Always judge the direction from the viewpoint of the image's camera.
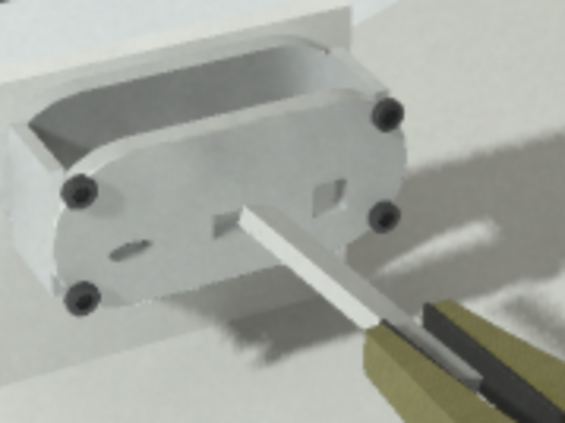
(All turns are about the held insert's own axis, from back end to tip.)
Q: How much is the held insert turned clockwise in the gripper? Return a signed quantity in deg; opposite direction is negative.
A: 18.8

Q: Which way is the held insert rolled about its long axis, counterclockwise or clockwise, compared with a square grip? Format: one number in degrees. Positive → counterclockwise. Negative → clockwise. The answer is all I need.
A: -18.8

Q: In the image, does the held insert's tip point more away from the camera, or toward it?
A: Away
